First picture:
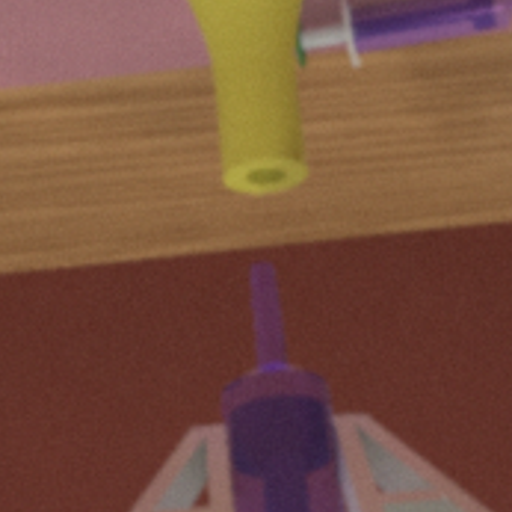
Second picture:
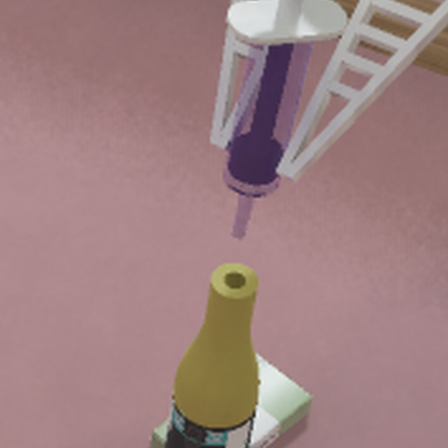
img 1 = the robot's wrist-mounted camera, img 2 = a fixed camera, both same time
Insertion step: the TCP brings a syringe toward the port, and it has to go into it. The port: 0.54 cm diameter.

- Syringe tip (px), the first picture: (262,267)
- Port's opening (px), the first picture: (265,176)
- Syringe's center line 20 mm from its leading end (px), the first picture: (277,414)
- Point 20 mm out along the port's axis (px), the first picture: (280,317)
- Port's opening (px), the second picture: (234,280)
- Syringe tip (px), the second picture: (238,234)
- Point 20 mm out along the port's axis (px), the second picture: (244,224)
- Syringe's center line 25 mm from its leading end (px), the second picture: (257,151)
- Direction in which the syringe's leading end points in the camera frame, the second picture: [-0.04, 0.70, 0.72]
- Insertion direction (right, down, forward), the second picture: [0.03, 0.61, 0.79]
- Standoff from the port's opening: 13.7 mm
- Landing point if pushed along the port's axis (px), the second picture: (231,272)
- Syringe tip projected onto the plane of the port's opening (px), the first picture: (252,171)
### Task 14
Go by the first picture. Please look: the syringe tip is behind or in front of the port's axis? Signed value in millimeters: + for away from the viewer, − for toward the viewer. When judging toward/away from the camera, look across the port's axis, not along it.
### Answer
-1.9
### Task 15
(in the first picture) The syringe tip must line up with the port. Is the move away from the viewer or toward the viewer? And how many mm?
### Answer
1.9 mm away
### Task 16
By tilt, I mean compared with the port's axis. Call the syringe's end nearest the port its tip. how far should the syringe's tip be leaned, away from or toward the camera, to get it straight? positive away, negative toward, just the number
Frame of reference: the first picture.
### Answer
-8°
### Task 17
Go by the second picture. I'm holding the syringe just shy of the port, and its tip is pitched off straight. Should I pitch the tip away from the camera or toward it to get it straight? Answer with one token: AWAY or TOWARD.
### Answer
AWAY
